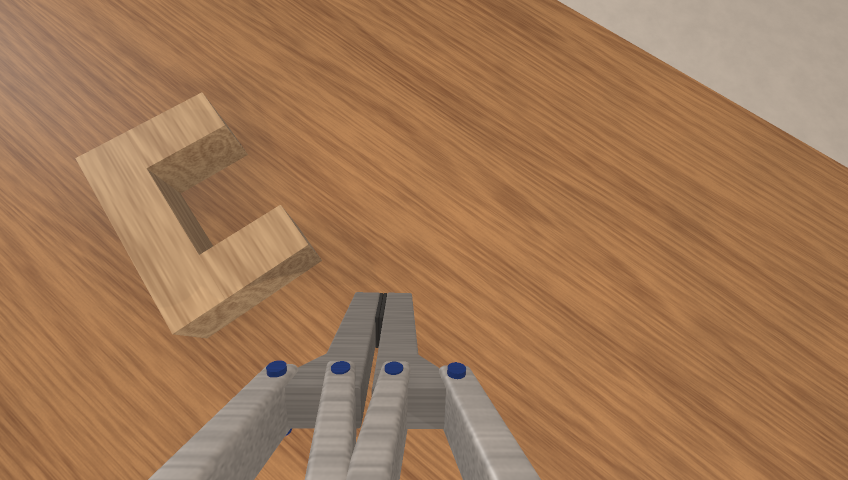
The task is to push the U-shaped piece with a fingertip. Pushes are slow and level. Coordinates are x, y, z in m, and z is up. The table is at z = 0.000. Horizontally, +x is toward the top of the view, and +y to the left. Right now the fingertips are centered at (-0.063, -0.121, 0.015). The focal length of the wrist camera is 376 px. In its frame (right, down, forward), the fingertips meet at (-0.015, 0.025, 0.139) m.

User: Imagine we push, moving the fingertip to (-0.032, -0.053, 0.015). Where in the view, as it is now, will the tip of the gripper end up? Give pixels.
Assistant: (211, 226)

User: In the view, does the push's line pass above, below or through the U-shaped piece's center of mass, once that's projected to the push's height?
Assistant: Through it

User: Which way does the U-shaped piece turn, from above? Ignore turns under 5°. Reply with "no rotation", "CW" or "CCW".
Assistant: no rotation
